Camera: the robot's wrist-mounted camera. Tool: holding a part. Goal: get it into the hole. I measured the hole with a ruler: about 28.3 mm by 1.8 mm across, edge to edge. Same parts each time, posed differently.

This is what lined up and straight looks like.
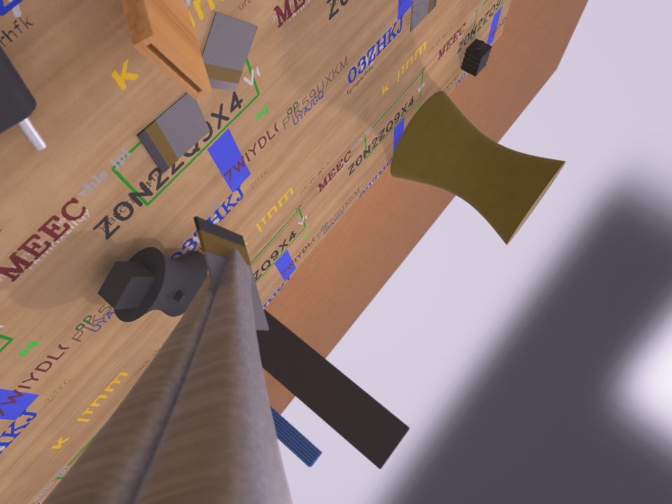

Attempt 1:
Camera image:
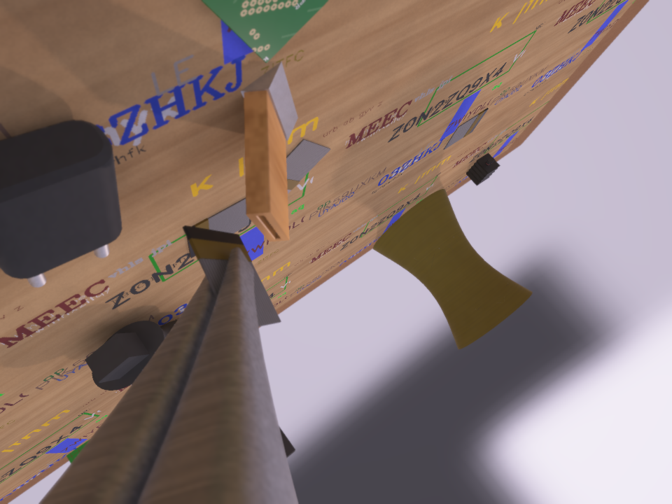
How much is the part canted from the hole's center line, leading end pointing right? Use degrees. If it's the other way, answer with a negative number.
-23.8
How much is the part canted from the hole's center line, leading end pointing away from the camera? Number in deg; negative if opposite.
+5.8
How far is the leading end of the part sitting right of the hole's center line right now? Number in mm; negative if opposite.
-17
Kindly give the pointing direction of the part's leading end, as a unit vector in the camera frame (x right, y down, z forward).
[-0.46, -0.86, 0.21]

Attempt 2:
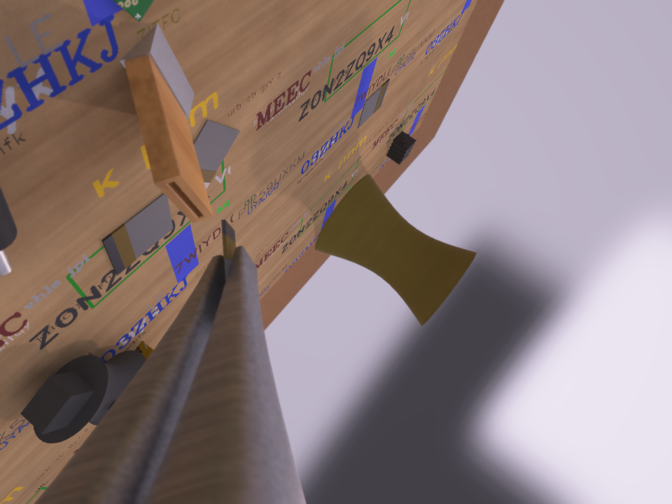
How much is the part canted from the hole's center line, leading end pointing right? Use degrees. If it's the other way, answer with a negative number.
+11.7
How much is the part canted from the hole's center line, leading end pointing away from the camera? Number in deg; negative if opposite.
-13.8
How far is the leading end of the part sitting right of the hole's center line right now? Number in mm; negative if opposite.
+9
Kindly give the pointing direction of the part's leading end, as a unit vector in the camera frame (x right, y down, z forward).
[-0.07, -1.00, 0.05]

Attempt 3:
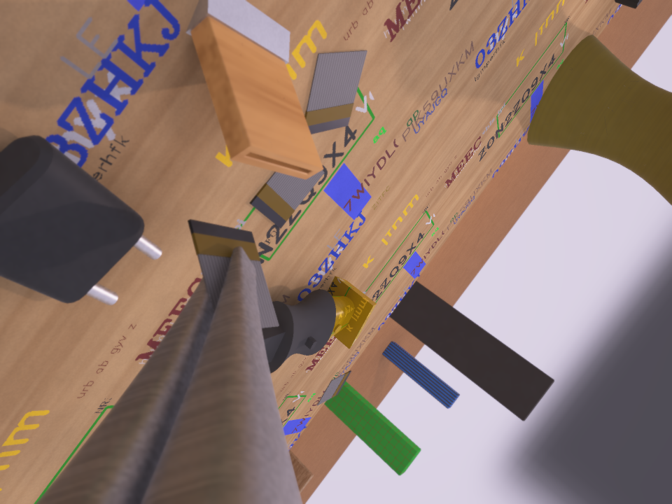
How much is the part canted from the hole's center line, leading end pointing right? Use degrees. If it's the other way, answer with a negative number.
+1.0
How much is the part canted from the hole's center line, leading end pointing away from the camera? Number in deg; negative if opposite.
+1.7
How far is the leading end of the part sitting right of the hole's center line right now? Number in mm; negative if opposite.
-21
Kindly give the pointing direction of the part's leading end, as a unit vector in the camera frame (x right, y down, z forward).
[-0.31, -0.92, 0.24]

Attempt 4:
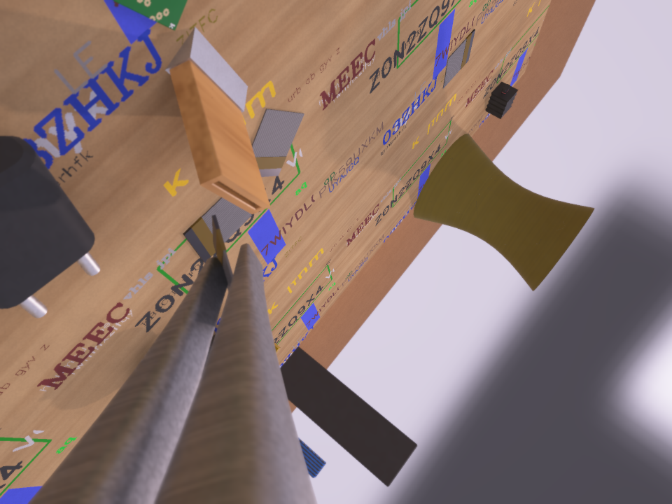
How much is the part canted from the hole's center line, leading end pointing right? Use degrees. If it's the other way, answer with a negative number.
-1.4
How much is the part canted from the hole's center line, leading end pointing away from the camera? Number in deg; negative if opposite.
-4.4
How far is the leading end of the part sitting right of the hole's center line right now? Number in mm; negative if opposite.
-10
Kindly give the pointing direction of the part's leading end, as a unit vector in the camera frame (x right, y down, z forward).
[-0.32, -0.93, 0.17]

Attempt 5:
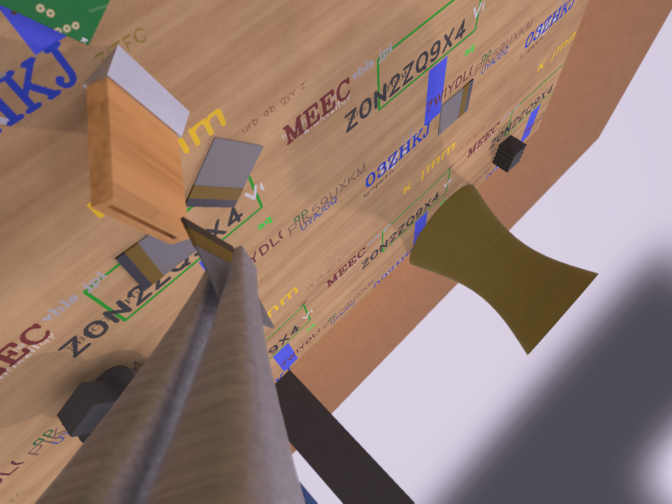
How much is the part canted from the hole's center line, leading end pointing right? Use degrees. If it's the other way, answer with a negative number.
-15.3
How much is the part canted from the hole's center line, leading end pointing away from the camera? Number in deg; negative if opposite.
+11.0
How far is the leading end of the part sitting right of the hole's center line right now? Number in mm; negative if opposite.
+17
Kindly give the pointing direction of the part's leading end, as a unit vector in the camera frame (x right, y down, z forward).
[-0.49, -0.78, 0.40]

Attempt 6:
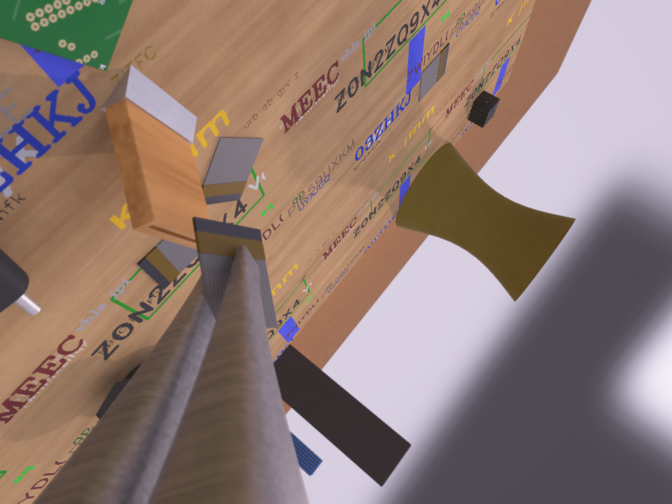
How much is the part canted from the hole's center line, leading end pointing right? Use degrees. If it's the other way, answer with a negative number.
+5.6
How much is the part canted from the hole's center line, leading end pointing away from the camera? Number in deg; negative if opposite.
-3.0
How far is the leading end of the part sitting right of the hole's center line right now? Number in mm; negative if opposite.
+15
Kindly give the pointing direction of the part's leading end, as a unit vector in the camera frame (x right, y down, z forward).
[-0.21, -0.95, 0.21]

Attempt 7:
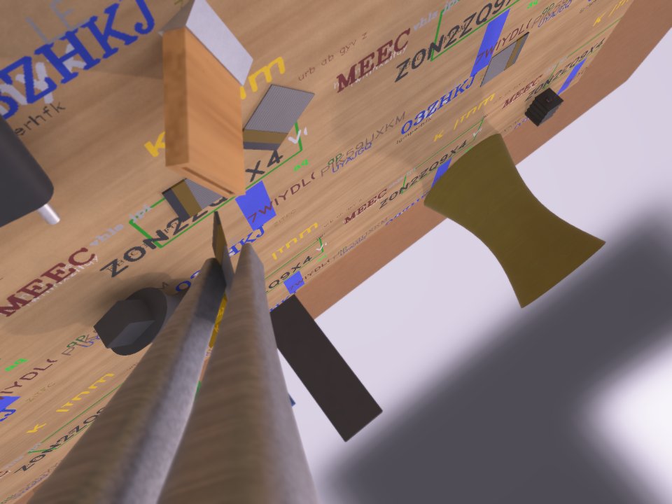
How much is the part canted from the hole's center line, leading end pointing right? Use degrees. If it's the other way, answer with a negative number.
-12.0
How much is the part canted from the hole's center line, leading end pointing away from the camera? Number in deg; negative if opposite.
+8.6
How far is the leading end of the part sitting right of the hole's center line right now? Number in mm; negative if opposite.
+1
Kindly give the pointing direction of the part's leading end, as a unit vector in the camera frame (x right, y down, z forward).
[-0.31, -0.92, 0.24]
